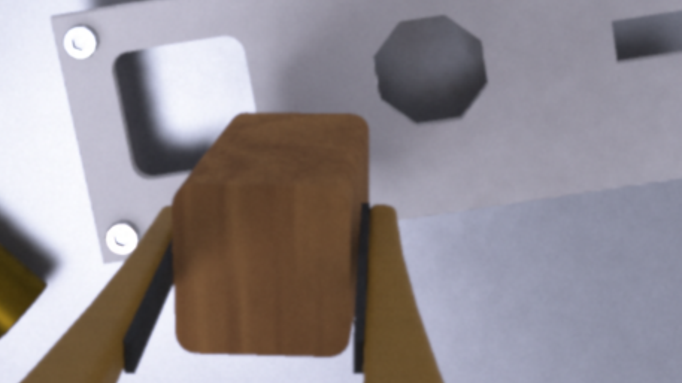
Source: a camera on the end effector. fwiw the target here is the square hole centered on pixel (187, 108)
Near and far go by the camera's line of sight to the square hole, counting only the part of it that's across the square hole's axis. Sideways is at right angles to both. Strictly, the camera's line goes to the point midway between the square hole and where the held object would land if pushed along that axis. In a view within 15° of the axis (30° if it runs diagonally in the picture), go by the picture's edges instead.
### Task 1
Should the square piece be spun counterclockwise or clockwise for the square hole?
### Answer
Counterclockwise

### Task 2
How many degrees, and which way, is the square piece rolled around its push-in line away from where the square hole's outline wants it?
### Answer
9° clockwise.

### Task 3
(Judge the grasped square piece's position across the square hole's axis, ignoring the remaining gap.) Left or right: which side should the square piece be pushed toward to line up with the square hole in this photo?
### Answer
left

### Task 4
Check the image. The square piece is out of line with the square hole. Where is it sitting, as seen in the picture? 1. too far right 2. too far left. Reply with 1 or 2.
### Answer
1

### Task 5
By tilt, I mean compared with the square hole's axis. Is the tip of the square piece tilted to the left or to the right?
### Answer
The tip is tilted to the right.

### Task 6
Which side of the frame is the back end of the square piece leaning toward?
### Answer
Left
